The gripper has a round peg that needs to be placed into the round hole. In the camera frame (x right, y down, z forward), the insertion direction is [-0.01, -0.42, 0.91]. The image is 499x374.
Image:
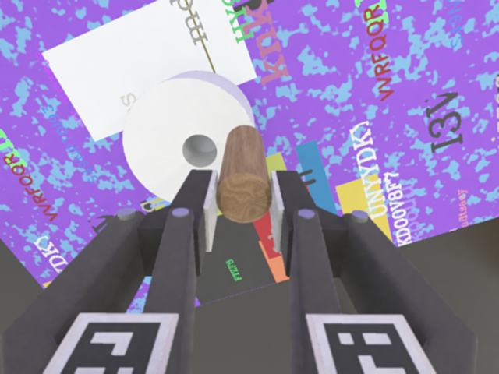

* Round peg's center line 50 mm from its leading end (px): [244, 174]
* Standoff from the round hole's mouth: 17.5 mm
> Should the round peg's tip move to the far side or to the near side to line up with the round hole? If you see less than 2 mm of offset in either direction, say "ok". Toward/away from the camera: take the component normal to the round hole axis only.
Far side
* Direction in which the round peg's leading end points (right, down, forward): [-0.01, -0.42, 0.91]
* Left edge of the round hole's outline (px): [182, 147]
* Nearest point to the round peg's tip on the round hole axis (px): [195, 160]
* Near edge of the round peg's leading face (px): [248, 127]
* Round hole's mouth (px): [199, 151]
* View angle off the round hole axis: 20.1°
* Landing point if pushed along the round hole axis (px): [244, 134]
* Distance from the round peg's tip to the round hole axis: 31.7 mm
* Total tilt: 0.0°
